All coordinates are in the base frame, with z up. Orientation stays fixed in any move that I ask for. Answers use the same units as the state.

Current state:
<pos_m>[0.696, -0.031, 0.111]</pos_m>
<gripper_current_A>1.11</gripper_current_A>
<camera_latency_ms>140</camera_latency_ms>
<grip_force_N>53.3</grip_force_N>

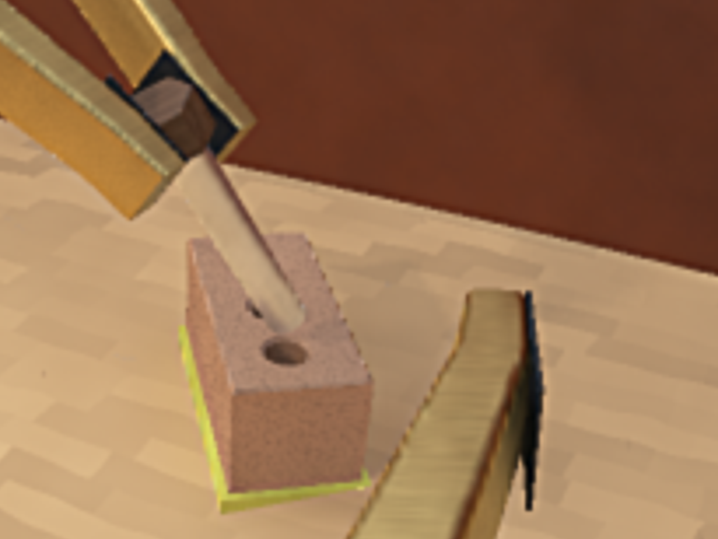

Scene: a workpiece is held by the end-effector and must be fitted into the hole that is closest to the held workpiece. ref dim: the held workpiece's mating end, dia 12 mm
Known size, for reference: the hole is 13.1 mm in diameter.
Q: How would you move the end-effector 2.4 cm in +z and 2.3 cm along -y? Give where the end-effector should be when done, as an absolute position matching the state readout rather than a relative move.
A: [0.696, -0.054, 0.135]
